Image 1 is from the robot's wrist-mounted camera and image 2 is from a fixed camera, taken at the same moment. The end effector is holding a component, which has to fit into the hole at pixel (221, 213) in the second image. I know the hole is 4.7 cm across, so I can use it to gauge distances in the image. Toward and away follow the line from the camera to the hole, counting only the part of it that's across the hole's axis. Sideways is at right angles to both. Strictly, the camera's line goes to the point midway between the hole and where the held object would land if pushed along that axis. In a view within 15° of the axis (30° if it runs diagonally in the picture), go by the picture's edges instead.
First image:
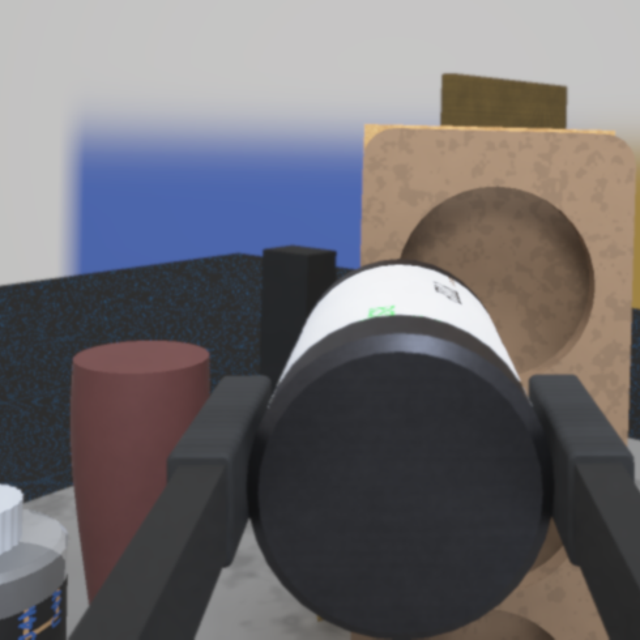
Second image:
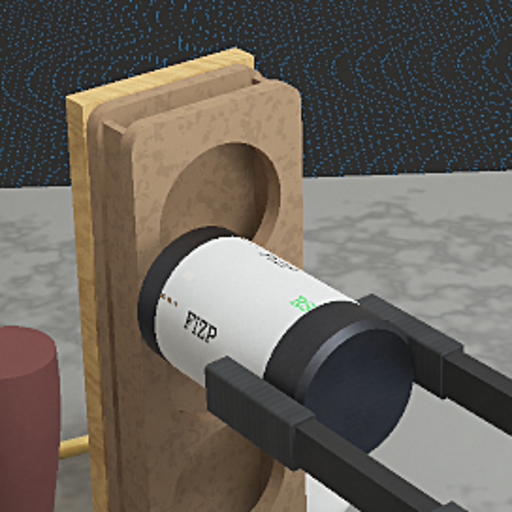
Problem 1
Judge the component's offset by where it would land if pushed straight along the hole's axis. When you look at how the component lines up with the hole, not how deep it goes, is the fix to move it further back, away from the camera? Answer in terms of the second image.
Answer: Yes

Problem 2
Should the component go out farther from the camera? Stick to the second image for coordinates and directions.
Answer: Yes

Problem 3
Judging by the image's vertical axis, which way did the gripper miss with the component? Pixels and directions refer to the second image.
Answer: Down

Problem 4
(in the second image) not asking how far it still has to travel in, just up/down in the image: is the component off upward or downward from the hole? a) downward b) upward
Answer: a
